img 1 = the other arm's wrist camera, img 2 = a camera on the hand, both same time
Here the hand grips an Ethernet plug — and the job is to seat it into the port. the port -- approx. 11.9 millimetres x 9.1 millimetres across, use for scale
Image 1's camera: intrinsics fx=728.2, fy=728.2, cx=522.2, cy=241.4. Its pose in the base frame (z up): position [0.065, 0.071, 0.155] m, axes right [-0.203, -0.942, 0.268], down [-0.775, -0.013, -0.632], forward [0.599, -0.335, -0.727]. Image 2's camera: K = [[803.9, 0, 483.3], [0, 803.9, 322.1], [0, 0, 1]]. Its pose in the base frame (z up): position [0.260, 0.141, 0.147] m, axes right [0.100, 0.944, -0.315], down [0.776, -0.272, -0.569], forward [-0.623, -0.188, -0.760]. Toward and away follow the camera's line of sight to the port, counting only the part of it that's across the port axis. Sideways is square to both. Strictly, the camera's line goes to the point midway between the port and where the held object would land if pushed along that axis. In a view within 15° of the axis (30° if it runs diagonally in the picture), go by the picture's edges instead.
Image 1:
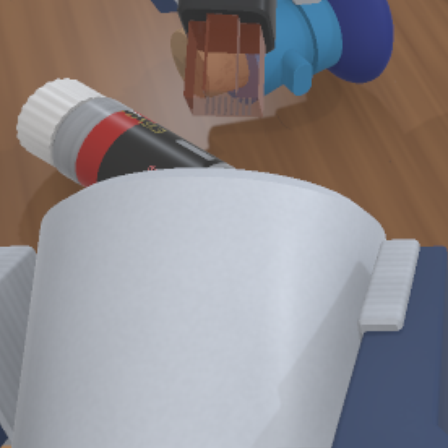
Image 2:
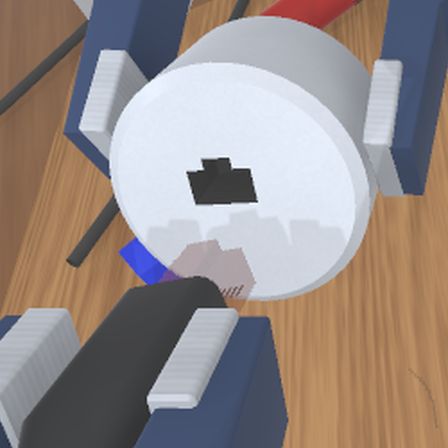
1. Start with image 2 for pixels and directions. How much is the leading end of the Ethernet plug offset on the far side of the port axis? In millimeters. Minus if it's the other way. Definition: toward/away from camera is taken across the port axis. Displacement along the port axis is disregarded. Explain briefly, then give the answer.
Image 2: leading end at [215, 270], port at [222, 187]
Image 1: leading end at [224, 107], port at [238, 223]
Let g be the gap along the axis, d the offset away from image 2's camera, and s the offset to the right in image 2
s ≈ 6.4 mm
In image 2 it looks 12.0 mm out along the axis: 0.5 g + 0.86 d - 0.03 s = 12.0
In image 1 it looks 19.5 mm out along the axis: 0.93 g - 0.2 d - 0.32 s = 19.5
Solving: g = 23.3 mm, d = 0.6 mm
So: 0.6
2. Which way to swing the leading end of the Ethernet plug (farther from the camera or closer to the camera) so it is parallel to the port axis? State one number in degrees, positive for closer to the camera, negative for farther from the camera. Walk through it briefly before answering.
Leading end at [215, 270]
30 mm back along its center line: [146, 380]
If it were straight, that would be at [150, 383]
The difference has a component of 1.0 px closer to the camera
At about 5.67 px/mm, that's 1.0 / 5.67 = 0.2 mm
Its rear end leans asin(0.2 / 30) = 0° that way
So: 0
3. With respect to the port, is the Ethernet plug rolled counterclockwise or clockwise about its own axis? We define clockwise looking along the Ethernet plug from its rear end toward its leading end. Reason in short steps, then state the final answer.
Across its leading end, its midline runs from [205, 247] to [225, 293]
Matched to the port, that would run from [209, 246] to [222, 293]
So it's rolled about 9° counterclockwise
So: counterclockwise
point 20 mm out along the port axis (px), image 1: [242, 109]
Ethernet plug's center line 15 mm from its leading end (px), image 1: [228, 32]
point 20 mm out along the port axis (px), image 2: [187, 237]
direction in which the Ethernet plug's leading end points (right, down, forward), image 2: [0.03, -0.54, 0.84]
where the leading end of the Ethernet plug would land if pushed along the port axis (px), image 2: [251, 208]
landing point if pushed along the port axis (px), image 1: [219, 235]
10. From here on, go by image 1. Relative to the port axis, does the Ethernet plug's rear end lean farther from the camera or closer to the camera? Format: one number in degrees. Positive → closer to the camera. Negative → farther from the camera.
1
